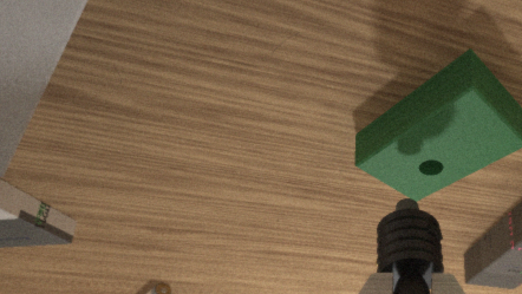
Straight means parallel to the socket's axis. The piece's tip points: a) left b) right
a
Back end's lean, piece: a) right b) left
a
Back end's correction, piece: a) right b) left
b
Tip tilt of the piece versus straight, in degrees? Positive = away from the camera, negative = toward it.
+13°
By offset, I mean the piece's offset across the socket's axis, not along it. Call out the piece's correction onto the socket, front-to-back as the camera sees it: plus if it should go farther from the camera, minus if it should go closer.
-1.8 mm
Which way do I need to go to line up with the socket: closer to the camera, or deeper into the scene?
Closer to the camera.
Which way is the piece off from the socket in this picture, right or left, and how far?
Left, 8.5 mm
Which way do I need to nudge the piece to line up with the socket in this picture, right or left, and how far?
Right, 8.5 mm
